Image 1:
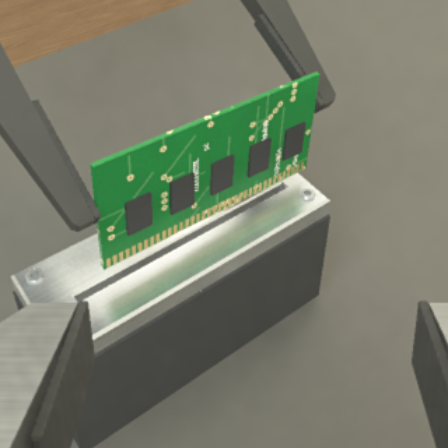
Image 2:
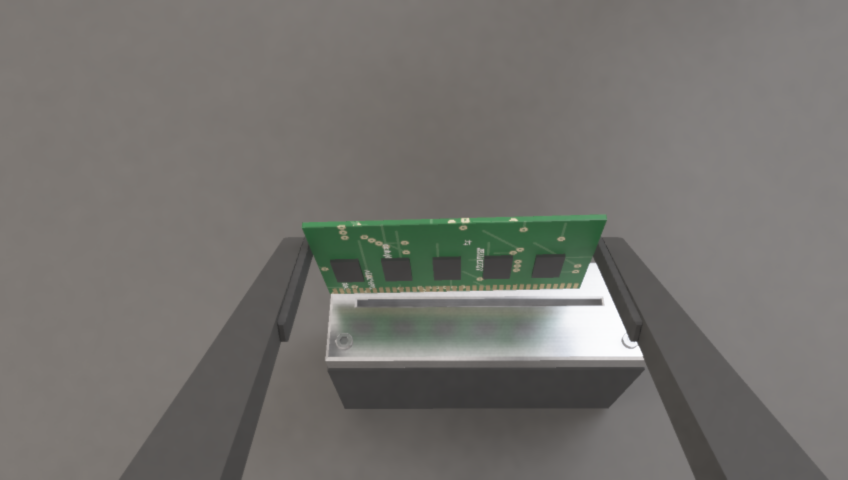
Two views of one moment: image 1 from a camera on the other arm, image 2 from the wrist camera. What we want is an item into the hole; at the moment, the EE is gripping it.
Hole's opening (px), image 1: (189, 236)
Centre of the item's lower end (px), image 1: (213, 213)
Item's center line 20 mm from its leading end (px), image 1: (215, 165)
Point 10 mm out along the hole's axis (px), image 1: (188, 214)
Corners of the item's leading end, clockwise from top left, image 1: (106, 264), (299, 167), (302, 170), (109, 267)
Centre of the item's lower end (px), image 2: (453, 289)
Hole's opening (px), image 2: (479, 301)
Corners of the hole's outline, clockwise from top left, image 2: (359, 298), (599, 297), (600, 304), (359, 305)
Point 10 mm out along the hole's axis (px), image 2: (481, 287)
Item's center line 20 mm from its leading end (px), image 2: (453, 257)
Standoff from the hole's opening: 6 mm
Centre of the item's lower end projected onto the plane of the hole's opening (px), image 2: (453, 298)
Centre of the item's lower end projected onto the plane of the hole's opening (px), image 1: (213, 226)
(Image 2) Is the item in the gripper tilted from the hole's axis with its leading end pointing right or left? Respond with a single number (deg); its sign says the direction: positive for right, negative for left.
2
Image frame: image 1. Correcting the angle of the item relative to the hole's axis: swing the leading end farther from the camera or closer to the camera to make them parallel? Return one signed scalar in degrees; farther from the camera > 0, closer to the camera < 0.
1
